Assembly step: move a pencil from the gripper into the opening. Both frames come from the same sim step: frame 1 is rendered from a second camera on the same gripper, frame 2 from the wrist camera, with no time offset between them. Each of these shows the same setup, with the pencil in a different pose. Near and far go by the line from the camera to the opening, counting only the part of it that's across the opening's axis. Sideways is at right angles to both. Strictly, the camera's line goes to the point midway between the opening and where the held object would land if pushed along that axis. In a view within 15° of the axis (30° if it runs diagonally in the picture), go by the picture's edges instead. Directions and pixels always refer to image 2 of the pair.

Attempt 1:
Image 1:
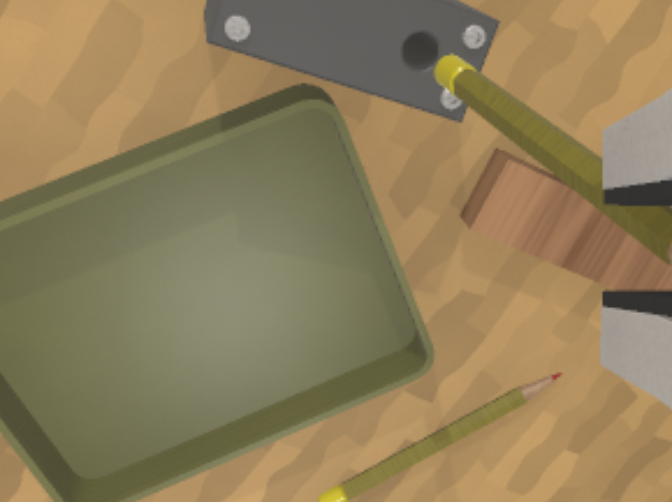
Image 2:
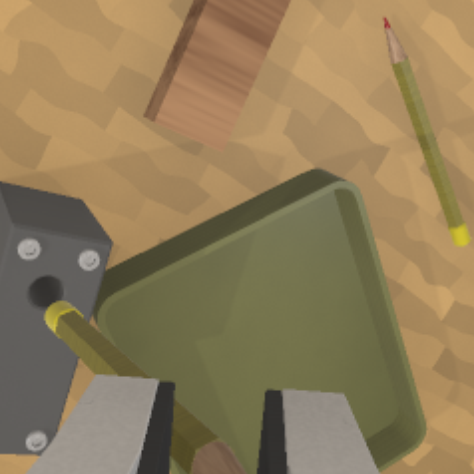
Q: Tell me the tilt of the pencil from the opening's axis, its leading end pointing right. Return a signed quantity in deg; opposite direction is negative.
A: -8
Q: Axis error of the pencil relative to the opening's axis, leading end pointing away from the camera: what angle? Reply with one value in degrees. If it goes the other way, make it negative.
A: +7
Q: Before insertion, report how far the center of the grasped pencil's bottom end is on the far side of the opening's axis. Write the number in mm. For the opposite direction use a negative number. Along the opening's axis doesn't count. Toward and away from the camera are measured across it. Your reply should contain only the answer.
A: -1.4

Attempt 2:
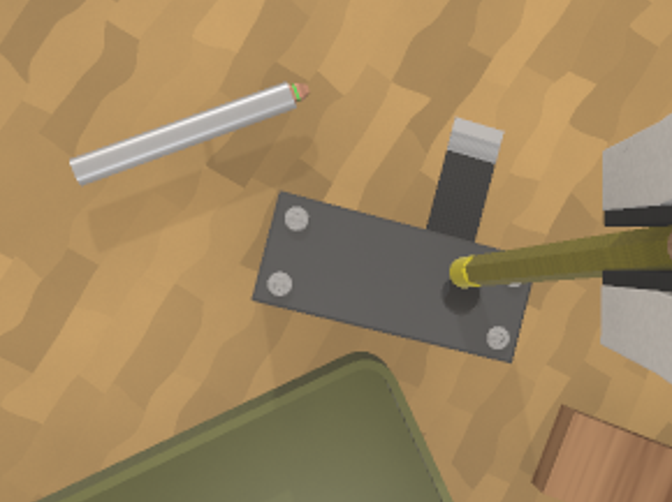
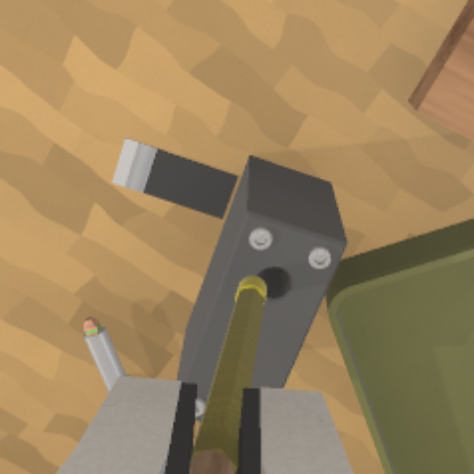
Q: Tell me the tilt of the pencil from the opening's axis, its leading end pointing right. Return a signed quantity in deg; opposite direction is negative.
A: +3
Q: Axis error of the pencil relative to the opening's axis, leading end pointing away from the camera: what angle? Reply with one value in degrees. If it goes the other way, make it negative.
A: +12

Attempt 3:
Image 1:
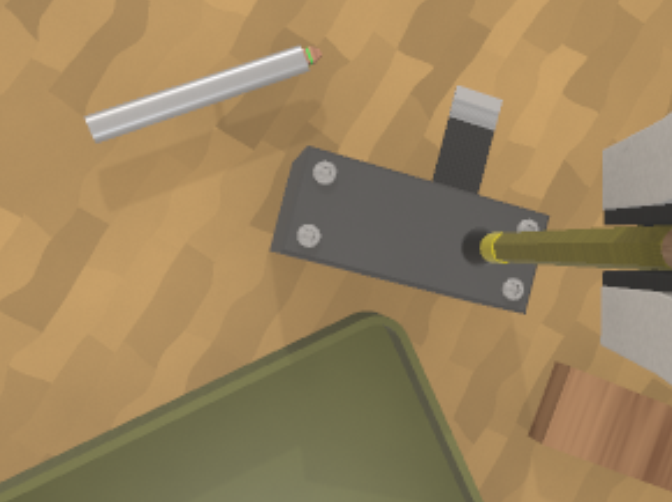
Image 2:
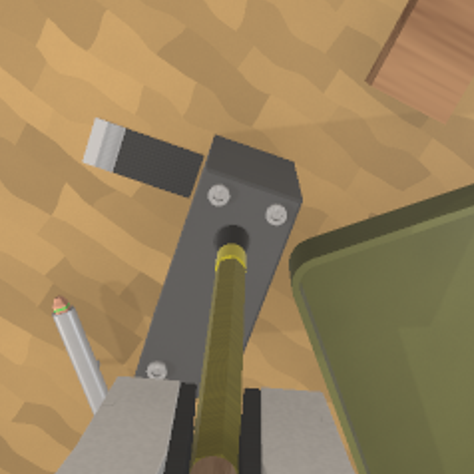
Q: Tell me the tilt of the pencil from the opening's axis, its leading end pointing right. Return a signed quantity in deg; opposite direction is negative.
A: 0
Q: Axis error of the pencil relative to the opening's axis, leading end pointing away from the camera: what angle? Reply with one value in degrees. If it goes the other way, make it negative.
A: 0
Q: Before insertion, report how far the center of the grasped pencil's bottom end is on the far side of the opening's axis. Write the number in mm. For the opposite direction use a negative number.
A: 0.0

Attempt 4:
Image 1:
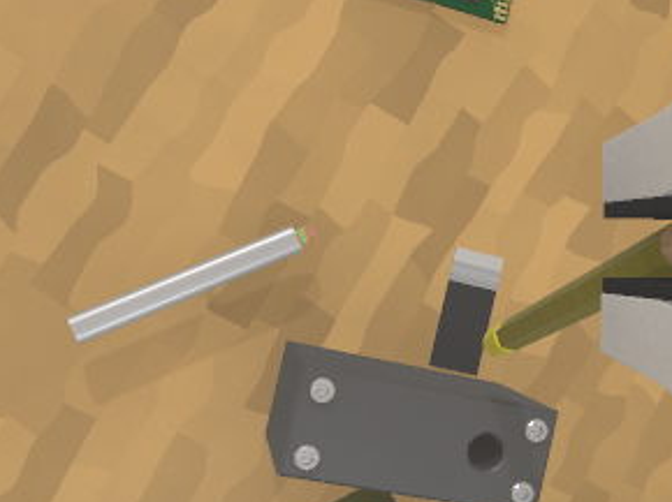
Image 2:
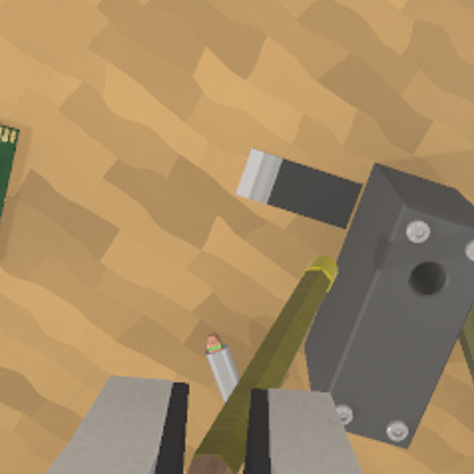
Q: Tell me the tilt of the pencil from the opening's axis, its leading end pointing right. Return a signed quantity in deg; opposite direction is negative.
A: +14
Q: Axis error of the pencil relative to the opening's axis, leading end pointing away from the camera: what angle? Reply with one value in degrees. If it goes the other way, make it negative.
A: +8
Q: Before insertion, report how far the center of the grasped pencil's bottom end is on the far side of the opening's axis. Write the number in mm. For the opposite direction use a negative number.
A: -14.9
